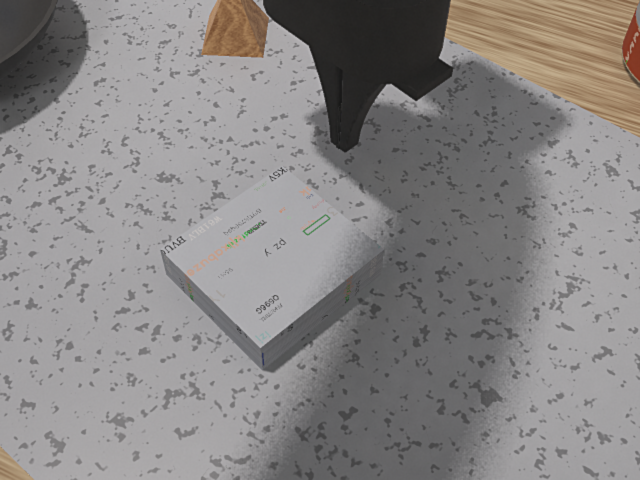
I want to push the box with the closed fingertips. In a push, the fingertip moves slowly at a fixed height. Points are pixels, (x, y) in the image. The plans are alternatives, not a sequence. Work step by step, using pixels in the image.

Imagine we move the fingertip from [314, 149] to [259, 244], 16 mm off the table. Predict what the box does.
Center of mass: [273, 262]
Looking along the push, its line passes 9 mm right of the center of mass.
Pushing on the right turns it counterclockwise.
Answer: It slides, and turns counterclockwise by about 10° (seen from above).

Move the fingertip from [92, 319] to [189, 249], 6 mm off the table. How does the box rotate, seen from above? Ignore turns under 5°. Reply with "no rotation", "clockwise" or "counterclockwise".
Center of mass: [273, 262]
Looking along the push, its line passes 36 mm left of the center of mass.
Pushing on the left turns it clockwise.
Answer: clockwise

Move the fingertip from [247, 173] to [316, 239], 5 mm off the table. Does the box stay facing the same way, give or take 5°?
Center of mass: [273, 262]
Looking along the push, its line passes 28 mm left of the center of mass.
Pushing on the left turns it clockwise.
Answer: No.

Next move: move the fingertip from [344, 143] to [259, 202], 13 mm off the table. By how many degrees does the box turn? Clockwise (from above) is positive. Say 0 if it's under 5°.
Center of mass: [273, 262]
Looking along the push, its line passes 31 mm right of the center of mass.
Pushing on the right turns it counterclockwise.
Answer: -17

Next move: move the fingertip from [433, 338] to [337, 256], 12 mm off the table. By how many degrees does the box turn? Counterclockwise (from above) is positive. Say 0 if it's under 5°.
Center of mass: [273, 262]
Looking along the push, its line passes 24 mm right of the center of mass.
Pushing on the right turns it counterclockwise.
Answer: 15

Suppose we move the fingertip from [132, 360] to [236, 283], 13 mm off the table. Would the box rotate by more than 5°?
Center of mass: [273, 262]
Looking along the push, its line passes 1 mm left of the center of mass.
That leaves almost no lever to turn it.
Answer: No.
